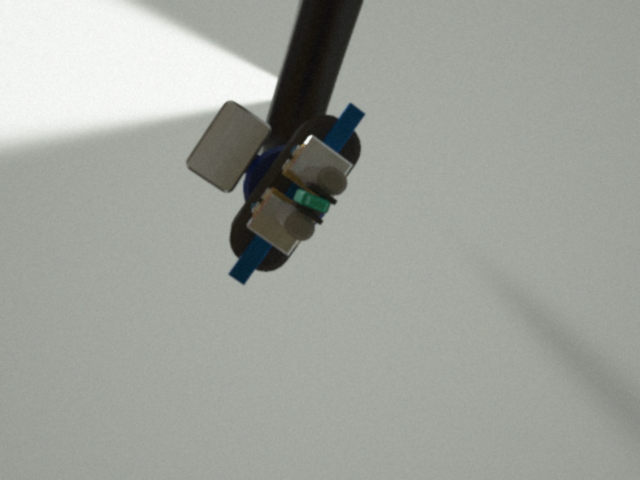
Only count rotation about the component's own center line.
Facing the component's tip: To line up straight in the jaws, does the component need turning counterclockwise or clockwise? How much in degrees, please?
14° clockwise

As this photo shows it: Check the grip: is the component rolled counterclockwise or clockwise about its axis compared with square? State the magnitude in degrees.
14° counterclockwise

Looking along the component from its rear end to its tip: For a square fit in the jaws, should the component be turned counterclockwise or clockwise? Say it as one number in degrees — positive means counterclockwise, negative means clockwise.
14
